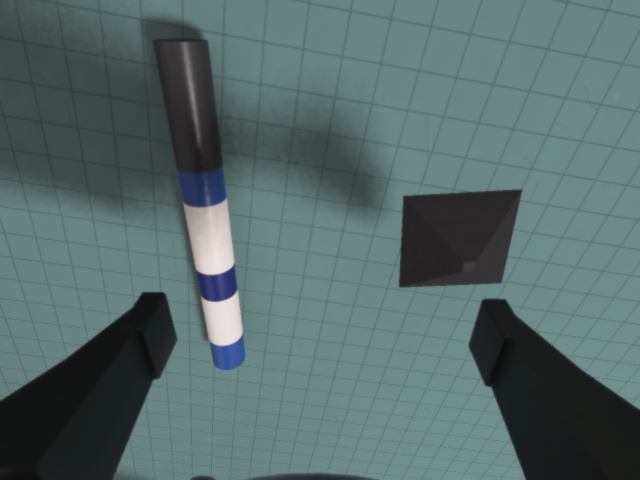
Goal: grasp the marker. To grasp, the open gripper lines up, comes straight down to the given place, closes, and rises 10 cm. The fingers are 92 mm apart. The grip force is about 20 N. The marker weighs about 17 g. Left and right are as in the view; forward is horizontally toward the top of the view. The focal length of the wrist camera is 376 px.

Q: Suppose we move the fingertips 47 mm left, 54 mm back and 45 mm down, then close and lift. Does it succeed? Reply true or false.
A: true
